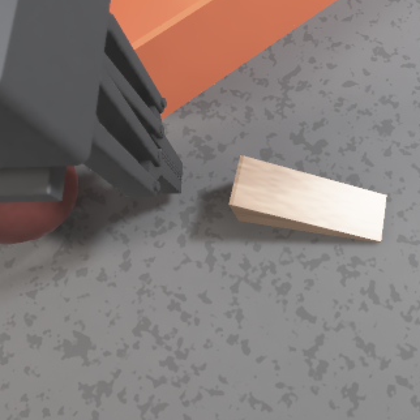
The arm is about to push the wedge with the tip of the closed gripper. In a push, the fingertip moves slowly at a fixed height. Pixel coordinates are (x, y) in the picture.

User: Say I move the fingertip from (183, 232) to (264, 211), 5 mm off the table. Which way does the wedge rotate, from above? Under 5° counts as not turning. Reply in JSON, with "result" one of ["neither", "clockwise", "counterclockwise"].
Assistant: {"result": "neither"}
